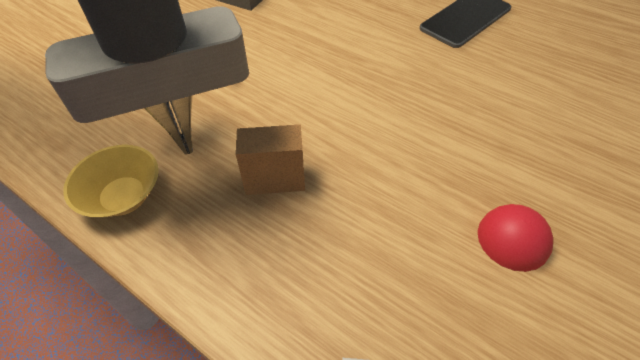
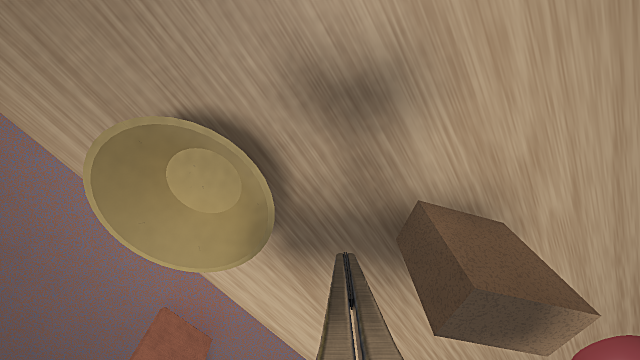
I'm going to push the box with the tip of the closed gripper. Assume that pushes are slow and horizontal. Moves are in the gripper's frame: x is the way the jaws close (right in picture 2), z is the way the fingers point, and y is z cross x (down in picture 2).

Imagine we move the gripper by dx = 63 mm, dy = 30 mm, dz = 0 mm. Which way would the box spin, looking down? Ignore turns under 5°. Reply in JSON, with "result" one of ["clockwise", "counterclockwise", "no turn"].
{"result": "counterclockwise"}

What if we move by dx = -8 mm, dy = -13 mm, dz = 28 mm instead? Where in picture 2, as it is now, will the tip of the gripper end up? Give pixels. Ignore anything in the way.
(326, 201)

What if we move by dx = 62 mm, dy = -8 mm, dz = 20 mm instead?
(459, 215)

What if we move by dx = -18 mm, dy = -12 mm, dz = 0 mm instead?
(306, 238)

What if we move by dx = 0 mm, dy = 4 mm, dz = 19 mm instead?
(341, 237)

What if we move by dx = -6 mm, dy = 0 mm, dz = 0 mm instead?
(332, 257)

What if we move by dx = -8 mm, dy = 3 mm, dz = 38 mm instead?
(326, 216)
